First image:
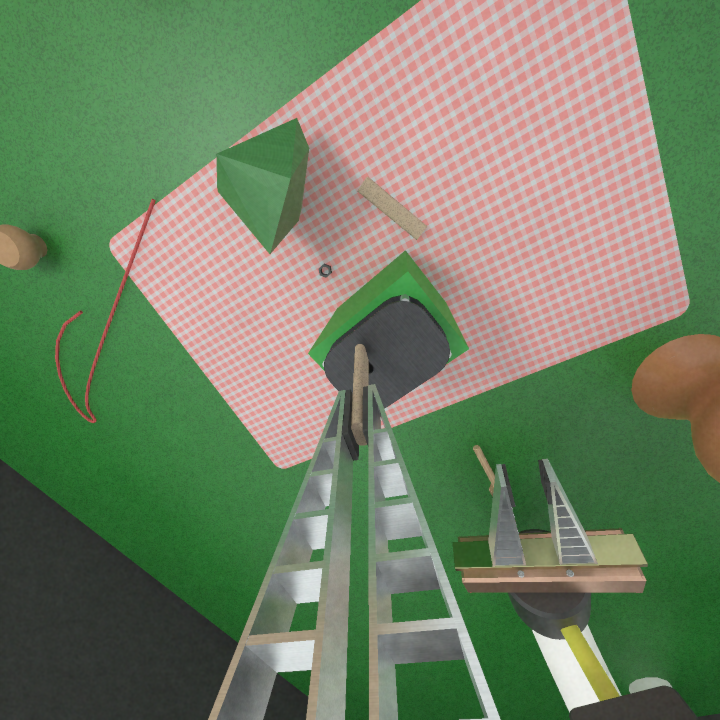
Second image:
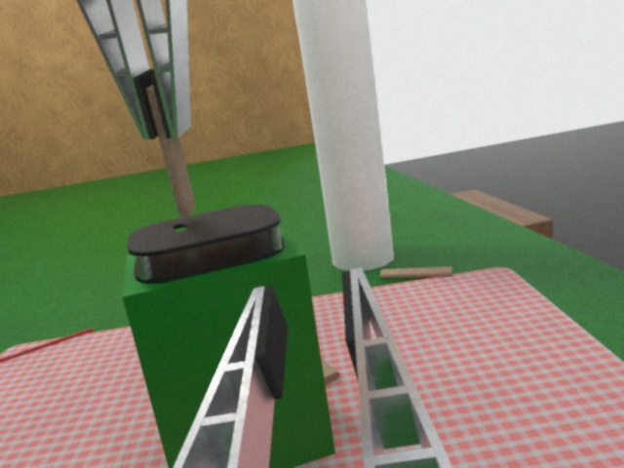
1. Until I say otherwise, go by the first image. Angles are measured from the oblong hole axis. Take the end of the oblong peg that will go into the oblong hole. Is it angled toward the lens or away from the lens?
Toward the lens
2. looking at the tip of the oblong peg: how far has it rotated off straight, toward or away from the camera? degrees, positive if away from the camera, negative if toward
-8°
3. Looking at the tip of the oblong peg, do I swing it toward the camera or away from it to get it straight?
Away
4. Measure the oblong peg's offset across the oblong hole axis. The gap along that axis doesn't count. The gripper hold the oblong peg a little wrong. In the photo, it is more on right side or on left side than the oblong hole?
Left side
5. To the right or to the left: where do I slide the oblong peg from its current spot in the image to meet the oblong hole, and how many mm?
To the right, 2.6 mm
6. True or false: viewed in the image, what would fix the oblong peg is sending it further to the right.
True
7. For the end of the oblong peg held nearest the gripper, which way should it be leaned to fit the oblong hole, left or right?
left
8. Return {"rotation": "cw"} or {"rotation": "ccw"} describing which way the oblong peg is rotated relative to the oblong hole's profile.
{"rotation": "cw"}
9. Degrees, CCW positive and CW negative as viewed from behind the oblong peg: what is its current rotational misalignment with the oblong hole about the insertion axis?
-27°
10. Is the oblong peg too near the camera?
Yes
